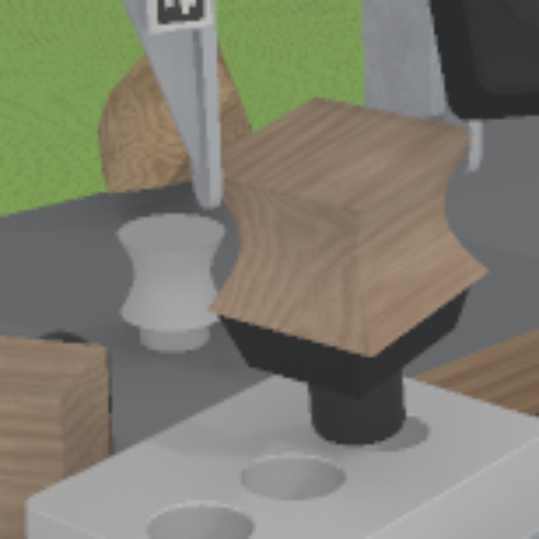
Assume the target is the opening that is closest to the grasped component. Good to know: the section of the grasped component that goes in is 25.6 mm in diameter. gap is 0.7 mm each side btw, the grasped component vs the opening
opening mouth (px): [378, 430]
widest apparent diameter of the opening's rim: 99 px
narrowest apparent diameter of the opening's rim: 42 px
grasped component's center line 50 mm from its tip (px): [345, 258]
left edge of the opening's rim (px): [328, 429]
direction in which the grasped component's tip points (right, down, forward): [0.11, 0.91, 0.39]
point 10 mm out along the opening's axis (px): [378, 396]
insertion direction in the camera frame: [0.04, 0.95, 0.32]
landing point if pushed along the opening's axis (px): [358, 437]
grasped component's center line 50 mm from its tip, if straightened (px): [357, 251]
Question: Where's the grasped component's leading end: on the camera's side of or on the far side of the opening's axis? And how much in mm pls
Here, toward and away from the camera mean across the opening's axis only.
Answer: Hard to tell from this view: somewhere between 11.0 mm to the camera's side and 1.0 mm to the camera's side. A closer look or another angle would help.
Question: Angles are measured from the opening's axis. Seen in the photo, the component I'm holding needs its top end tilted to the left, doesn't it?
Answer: No
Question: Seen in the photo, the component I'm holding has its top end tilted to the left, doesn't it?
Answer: Yes
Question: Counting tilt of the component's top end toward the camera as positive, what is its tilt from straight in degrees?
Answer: 5°
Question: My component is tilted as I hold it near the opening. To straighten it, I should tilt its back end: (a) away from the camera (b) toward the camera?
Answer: a
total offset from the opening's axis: 7.0 mm
